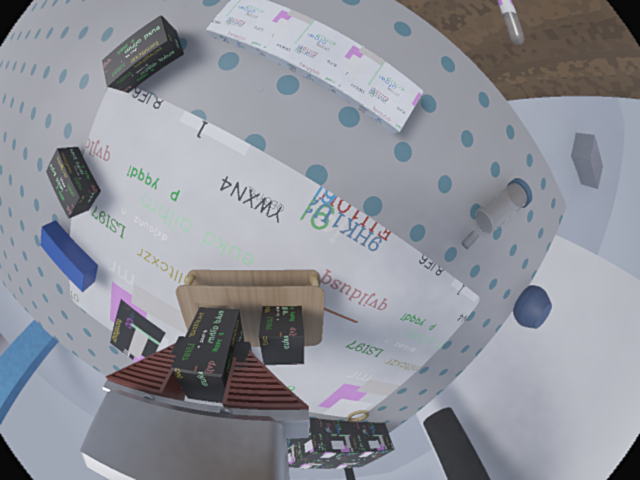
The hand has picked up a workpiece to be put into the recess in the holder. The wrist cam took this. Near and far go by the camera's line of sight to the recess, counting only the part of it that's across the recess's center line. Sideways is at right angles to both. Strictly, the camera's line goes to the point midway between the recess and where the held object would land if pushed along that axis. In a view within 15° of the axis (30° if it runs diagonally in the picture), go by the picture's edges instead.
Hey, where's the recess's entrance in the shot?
(218, 321)
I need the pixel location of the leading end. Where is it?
(222, 323)
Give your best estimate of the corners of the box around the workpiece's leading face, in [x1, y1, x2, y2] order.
[201, 307, 243, 338]
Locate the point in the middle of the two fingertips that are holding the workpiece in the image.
(215, 349)
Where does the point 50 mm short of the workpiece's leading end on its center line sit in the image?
(203, 387)
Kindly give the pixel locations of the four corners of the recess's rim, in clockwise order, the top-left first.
(197, 305), (233, 306), (239, 335), (205, 333)
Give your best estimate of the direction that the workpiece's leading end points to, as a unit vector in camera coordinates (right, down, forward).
[-0.13, -0.33, 0.94]
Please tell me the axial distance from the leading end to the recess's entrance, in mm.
12.0 mm
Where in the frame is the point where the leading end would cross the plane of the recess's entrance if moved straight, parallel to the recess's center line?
(226, 312)
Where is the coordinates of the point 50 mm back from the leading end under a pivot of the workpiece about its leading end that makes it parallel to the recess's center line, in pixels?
(203, 388)
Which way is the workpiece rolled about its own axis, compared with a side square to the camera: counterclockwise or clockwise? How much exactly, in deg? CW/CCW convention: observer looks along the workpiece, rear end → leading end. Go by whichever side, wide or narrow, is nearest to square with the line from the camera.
counterclockwise, 24°
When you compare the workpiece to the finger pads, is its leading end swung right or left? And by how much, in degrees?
0°
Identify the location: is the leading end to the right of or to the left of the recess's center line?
right
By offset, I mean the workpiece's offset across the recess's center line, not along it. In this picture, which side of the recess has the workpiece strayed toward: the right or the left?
It has strayed toward the right.
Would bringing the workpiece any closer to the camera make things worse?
Yes
